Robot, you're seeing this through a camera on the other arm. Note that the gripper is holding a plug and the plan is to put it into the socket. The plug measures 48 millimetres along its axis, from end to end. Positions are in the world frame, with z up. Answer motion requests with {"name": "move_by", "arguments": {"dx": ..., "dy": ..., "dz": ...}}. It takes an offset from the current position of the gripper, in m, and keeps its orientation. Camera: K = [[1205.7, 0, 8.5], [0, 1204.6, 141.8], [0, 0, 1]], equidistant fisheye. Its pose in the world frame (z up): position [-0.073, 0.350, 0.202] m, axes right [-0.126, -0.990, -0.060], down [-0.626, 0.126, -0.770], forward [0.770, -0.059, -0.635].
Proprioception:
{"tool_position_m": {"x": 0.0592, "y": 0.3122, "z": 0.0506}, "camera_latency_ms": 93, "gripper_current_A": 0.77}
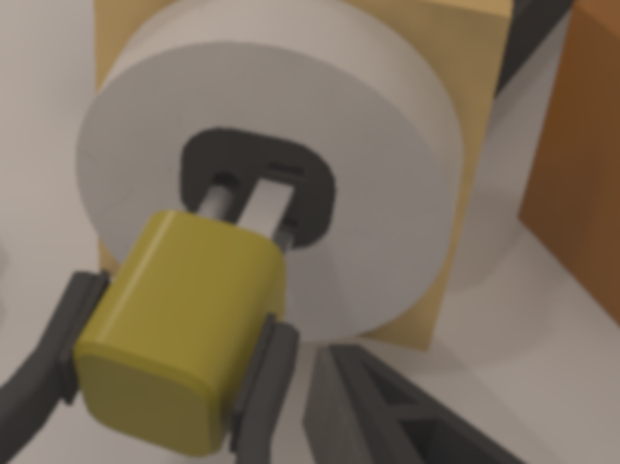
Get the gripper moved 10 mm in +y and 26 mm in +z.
{"name": "move_by", "arguments": {"dx": 0.0000, "dy": 0.0100, "dz": 0.0260}}

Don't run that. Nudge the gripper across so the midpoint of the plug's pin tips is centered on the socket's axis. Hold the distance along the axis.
{"name": "move_by", "arguments": {"dx": 0.0000, "dy": 0.0000, "dz": 0.0000}}
